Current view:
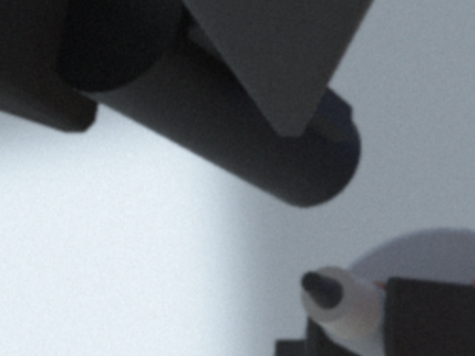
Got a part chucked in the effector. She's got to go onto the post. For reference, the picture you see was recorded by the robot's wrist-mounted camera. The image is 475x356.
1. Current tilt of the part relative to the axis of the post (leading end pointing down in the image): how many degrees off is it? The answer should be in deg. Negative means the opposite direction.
-1

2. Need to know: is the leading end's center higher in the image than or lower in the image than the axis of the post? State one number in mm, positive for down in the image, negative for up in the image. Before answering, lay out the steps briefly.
Leading end at (313, 156), post at (310, 281)
Gap along the axis ≈ 29.2 mm
Pushed straight on, it lands at (368, 219)
Its miss has a component of 60.2 px up in the image
Scale that way ≈ 6.64 px/mm
Offset = 60.2 / 6.64 = 9.1 mm
So: -9.1

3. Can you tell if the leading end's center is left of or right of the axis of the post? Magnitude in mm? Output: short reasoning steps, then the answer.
Leading end at (313, 156), post at (310, 281)
Gap along the axis ≈ 29.2 mm
Pushed straight on, it lands at (368, 219)
Its miss has a component of 54.5 px right
Scale that way ≈ 6.52 px/mm
Offset = 54.5 / 6.52 = 8.4 mm
So: Right, 8.4 mm

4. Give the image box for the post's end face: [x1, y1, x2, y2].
[300, 271, 319, 291]

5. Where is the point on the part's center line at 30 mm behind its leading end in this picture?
(167, 57)

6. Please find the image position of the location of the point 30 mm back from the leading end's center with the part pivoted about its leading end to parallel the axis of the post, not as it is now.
(219, 49)
